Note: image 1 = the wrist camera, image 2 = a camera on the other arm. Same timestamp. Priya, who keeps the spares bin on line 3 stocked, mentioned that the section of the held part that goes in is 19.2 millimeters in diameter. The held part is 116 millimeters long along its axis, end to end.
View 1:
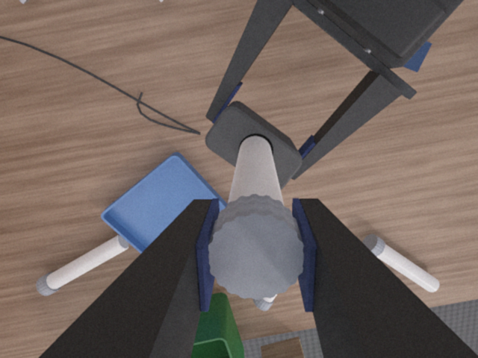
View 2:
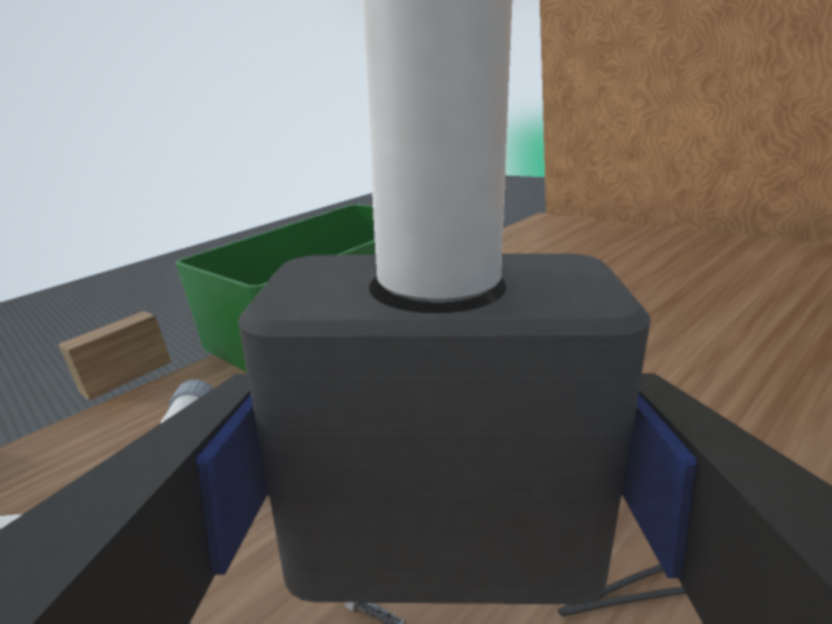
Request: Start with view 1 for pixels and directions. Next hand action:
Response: It's lined up and straight, so push it straight in.
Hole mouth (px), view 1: (255, 150)
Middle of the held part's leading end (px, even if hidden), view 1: (255, 151)
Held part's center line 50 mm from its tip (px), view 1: (255, 176)
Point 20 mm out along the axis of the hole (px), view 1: (256, 159)
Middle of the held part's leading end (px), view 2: (439, 279)
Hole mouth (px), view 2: (437, 284)
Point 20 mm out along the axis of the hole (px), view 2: (436, 153)
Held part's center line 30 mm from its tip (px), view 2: (437, 71)
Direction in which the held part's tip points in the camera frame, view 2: [0.02, 0.92, 0.40]
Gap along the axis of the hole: 0.6 mm
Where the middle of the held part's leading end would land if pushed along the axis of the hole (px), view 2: (439, 283)
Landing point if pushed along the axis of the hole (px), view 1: (255, 151)
